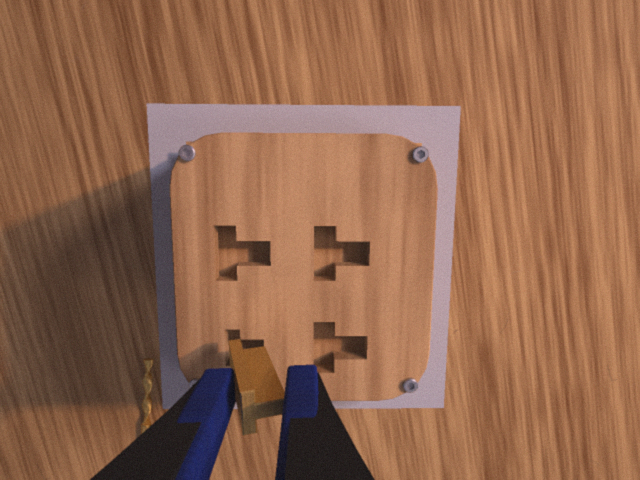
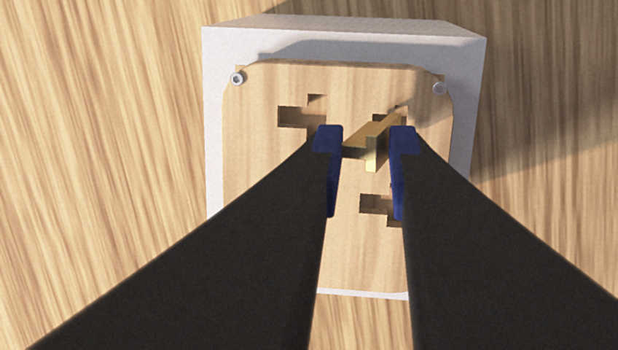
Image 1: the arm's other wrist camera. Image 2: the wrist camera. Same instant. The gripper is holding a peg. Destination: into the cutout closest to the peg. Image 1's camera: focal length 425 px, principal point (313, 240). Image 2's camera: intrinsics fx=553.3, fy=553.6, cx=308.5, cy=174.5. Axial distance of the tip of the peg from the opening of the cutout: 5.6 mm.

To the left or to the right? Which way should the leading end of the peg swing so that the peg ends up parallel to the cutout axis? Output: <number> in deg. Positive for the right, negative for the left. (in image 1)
14

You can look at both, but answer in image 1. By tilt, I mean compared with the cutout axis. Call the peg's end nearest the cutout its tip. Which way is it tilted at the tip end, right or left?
left

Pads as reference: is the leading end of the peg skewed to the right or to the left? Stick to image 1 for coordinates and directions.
left

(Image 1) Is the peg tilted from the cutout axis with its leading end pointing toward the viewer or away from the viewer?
away

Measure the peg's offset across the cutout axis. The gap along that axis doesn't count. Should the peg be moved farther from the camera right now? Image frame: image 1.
Yes

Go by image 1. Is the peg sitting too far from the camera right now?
No

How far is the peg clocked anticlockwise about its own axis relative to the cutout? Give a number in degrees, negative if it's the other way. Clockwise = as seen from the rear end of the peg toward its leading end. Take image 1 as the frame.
2
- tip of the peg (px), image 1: (247, 354)
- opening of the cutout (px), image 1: (244, 347)
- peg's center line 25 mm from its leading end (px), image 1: (261, 400)
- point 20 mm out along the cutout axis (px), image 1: (232, 381)
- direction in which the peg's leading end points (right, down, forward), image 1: [-0.27, -0.14, 0.95]
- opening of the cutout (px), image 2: (389, 122)
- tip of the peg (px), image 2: (384, 127)
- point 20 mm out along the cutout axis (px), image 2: (392, 138)
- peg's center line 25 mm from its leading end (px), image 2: (362, 148)
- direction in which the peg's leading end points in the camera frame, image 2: [0.35, -0.30, 0.89]
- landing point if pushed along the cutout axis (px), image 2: (384, 123)
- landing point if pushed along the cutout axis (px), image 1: (250, 346)
